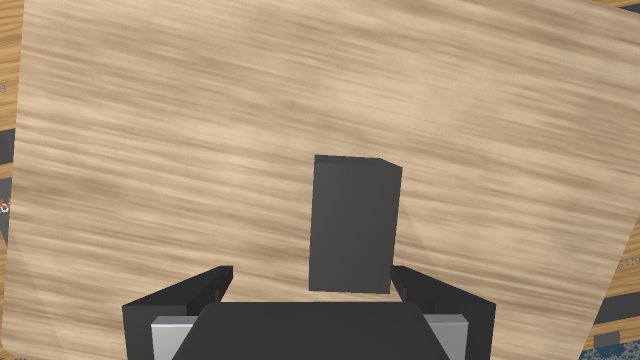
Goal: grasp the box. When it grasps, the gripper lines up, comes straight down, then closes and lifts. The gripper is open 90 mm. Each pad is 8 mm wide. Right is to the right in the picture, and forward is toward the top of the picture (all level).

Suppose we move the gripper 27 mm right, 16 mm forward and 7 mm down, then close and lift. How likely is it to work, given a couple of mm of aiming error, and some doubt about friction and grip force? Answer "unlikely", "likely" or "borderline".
borderline
